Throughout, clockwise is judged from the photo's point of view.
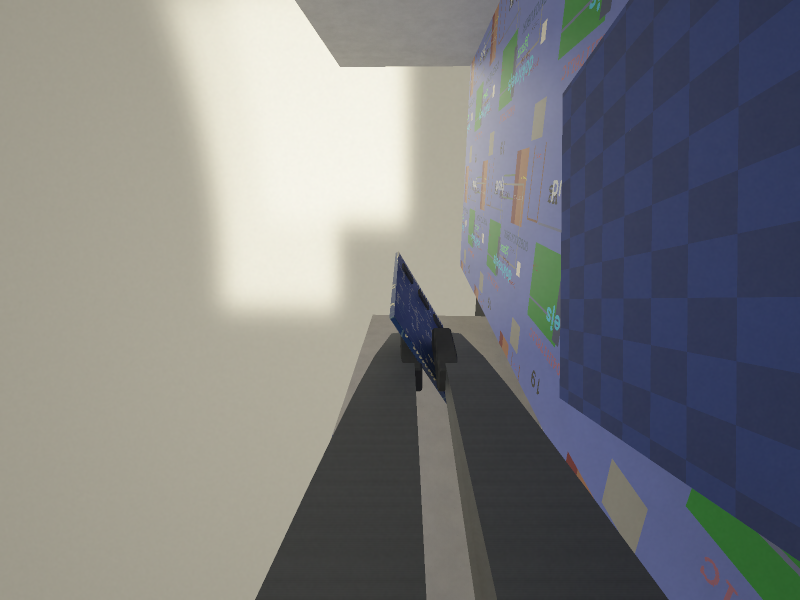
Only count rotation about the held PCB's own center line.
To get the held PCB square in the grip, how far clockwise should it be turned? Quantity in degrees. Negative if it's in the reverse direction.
+30
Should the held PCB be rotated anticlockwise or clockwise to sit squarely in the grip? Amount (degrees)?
Clockwise, 30°
